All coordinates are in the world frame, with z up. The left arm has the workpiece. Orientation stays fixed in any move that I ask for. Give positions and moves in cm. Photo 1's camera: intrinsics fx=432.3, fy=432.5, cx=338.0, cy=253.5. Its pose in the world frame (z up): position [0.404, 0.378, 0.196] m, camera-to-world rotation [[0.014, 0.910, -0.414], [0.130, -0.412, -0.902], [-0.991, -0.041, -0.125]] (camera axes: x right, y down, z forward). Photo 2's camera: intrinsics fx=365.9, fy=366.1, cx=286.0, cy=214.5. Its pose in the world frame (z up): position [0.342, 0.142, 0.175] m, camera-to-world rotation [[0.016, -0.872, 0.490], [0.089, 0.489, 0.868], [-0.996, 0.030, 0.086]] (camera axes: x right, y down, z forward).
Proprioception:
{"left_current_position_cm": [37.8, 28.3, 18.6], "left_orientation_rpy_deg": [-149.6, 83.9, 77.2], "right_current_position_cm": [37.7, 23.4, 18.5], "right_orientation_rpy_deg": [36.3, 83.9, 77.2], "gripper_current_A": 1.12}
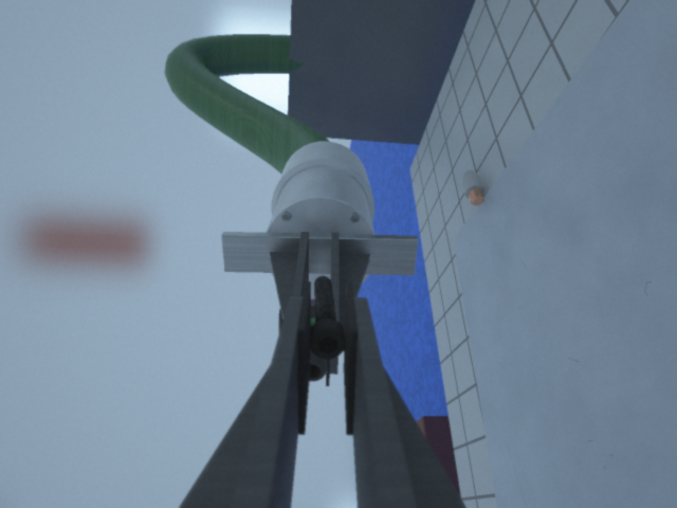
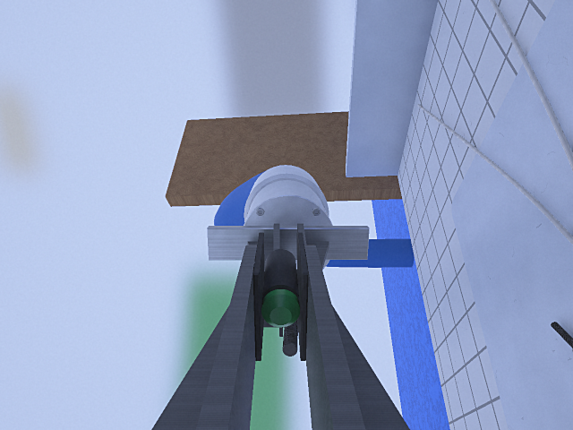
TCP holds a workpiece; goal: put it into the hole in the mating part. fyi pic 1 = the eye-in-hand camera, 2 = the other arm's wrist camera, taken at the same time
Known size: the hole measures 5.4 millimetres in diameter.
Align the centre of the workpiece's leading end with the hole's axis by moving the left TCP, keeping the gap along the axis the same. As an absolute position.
[39.9, 25.8, 18.7]
